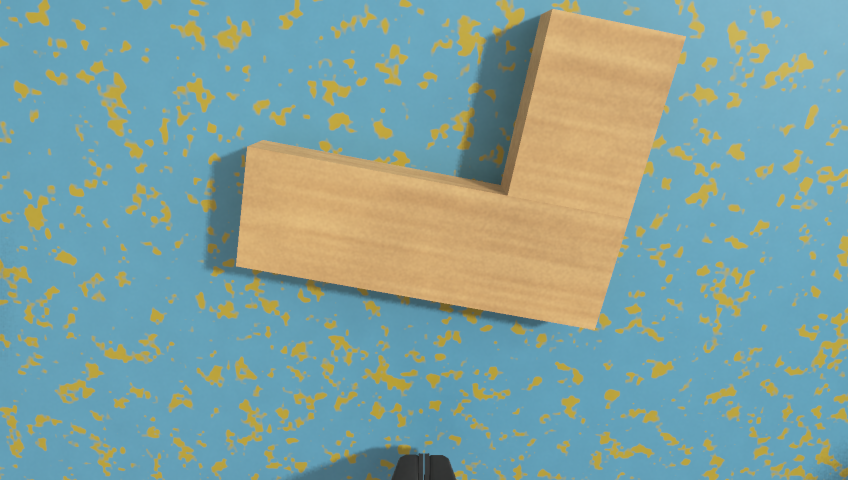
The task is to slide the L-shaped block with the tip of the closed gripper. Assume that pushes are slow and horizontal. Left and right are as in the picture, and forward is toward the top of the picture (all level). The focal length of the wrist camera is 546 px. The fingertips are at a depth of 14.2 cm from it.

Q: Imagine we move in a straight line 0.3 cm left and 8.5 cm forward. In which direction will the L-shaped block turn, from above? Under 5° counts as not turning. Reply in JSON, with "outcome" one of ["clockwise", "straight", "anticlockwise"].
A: {"outcome": "clockwise"}

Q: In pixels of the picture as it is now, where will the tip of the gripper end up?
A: (409, 132)

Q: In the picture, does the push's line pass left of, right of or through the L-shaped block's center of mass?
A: Left of it
